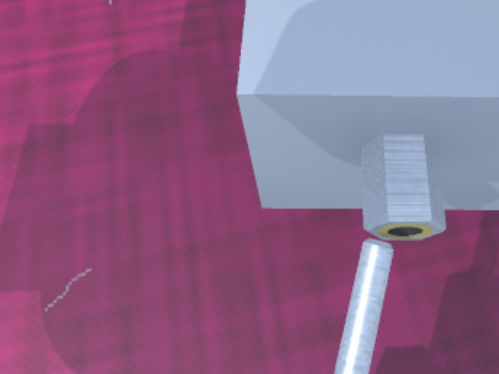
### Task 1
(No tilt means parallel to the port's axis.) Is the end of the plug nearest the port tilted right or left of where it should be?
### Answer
right
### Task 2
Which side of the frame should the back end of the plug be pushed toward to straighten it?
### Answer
Right
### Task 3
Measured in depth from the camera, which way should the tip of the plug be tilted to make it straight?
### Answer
Away from the camera
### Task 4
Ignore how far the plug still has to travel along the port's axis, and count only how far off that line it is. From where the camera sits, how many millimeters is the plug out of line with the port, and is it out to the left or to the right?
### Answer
3.4 mm, to the left
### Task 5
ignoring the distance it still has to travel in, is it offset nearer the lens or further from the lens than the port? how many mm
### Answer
nearer the lens, 1.9 mm
